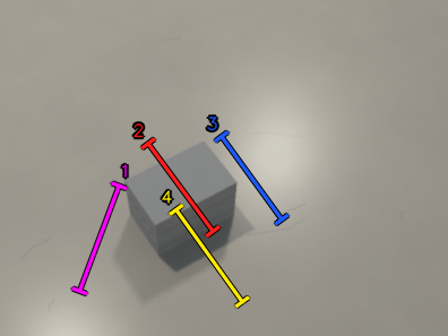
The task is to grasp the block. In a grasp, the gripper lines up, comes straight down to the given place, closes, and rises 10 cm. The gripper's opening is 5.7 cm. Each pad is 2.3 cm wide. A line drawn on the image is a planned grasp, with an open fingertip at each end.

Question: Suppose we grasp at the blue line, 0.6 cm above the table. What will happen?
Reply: The fingers miss it, and close on air.
